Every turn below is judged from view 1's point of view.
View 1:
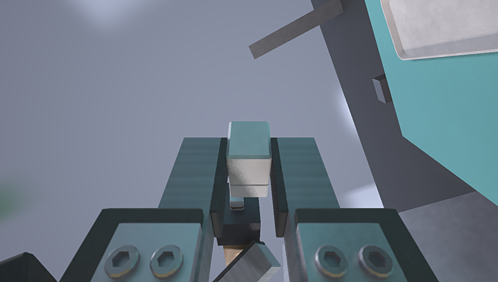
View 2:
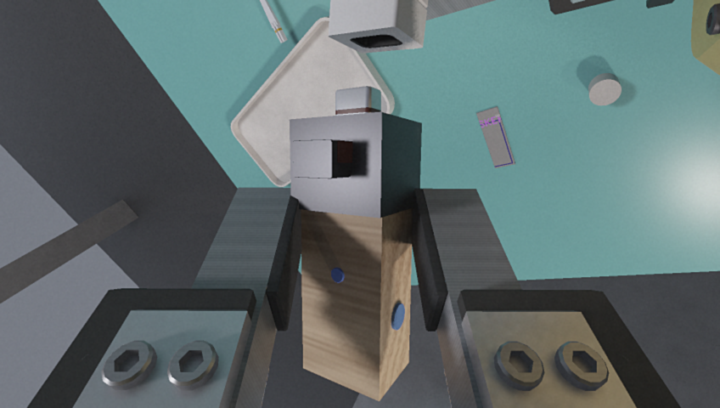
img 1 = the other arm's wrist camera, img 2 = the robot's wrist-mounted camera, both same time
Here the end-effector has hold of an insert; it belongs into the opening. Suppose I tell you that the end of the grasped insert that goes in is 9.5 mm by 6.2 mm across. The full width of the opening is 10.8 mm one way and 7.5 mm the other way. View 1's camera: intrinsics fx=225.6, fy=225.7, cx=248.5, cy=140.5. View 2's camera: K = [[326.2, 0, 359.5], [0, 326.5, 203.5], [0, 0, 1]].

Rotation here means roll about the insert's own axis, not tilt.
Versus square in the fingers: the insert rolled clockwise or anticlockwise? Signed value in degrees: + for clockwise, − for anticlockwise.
31.9
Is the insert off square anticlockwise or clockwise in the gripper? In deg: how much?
Clockwise, 31.9°
